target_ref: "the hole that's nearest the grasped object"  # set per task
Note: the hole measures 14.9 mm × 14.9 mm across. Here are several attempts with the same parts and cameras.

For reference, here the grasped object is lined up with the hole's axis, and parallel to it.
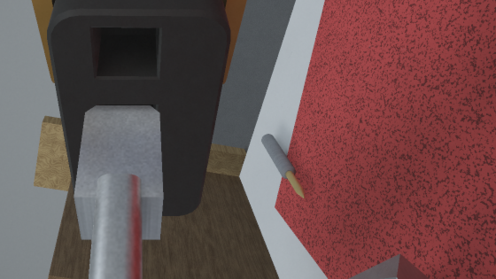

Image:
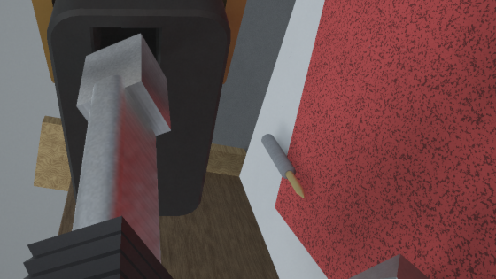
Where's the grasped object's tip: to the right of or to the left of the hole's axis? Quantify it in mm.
0 mm
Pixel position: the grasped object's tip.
(127, 59)
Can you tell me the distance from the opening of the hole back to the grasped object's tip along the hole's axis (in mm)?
2 mm

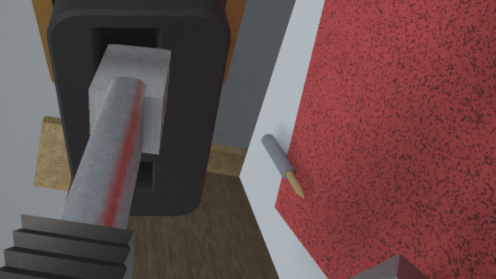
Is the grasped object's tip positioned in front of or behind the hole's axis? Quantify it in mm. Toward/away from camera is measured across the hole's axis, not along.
0 mm
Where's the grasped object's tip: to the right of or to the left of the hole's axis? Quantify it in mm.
Right, 3 mm
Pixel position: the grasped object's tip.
(140, 66)
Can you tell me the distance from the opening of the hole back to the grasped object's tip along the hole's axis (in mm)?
4 mm

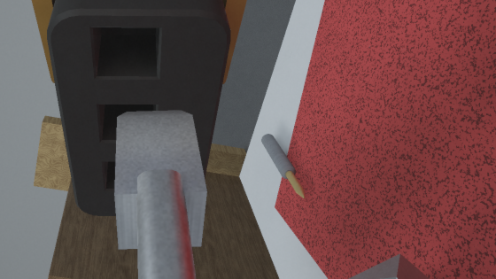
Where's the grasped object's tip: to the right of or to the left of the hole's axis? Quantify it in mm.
Right, 6 mm
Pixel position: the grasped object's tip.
(153, 130)
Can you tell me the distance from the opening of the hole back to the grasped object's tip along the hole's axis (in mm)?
23 mm

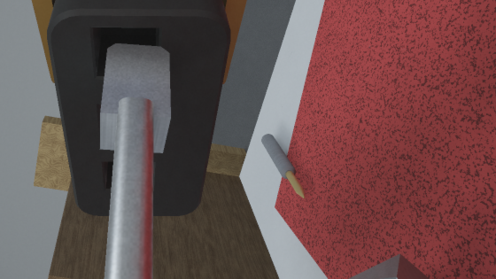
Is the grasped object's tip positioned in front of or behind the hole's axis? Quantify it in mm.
Behind, 1 mm
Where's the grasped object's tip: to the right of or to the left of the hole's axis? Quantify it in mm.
Right, 2 mm
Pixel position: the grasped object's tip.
(136, 59)
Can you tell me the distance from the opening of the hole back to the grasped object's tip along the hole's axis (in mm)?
1 mm

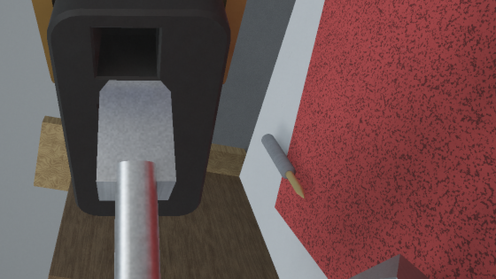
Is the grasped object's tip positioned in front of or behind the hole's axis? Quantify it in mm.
In front, 2 mm
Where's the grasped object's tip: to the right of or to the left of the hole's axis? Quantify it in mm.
Right, 2 mm
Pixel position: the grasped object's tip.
(133, 92)
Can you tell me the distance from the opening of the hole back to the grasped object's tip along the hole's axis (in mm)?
14 mm

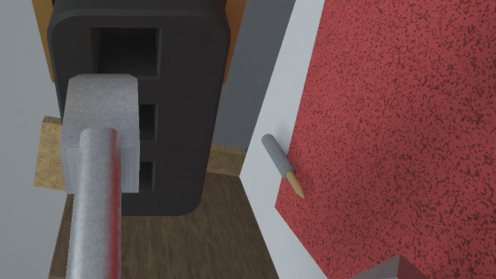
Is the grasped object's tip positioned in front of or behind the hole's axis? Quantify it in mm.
Behind, 1 mm
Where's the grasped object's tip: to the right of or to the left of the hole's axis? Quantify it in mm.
Left, 4 mm
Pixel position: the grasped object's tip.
(105, 91)
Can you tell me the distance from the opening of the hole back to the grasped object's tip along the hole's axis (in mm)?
12 mm

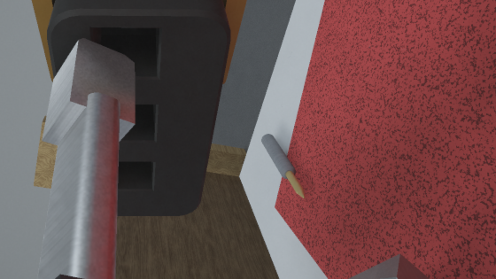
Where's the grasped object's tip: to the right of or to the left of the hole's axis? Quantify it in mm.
Left, 7 mm
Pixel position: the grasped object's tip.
(94, 61)
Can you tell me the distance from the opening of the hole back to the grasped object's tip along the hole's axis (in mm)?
3 mm
